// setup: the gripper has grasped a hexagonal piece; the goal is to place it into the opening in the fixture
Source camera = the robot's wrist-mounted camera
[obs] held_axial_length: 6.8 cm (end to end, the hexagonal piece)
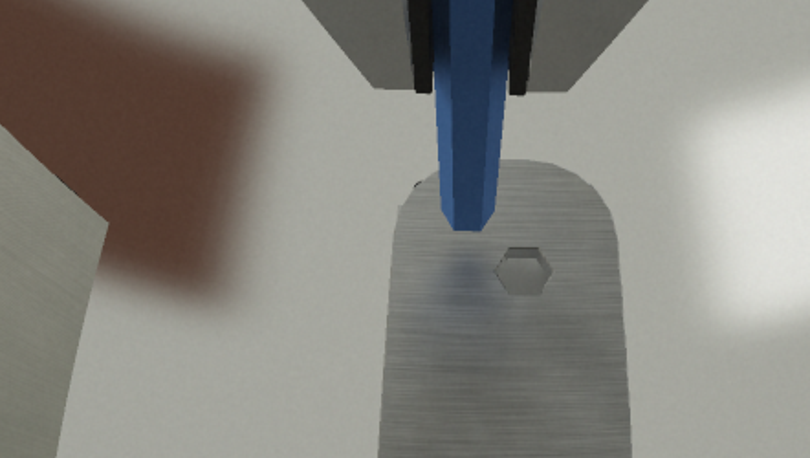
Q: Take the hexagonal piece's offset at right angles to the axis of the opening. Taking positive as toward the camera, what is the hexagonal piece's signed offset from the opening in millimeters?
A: -5.0 mm
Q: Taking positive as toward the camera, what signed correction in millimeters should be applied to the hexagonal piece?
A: +5.0 mm
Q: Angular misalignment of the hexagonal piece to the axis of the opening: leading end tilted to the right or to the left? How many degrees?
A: 0.0 degrees
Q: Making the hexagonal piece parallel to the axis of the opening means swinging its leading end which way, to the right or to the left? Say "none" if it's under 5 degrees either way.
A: none
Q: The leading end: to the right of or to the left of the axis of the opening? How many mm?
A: left, 12.1 mm
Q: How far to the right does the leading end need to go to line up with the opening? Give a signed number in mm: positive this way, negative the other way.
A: +12.1
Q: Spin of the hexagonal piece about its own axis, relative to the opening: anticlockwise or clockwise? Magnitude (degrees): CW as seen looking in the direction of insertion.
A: 0.0 degrees
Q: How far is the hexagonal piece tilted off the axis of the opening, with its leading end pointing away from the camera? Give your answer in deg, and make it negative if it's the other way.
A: 0.0
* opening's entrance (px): [524, 271]
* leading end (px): [467, 210]
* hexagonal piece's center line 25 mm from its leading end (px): [469, 140]
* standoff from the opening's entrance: 15.2 mm
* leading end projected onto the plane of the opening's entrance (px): [467, 241]
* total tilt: 0.0 degrees
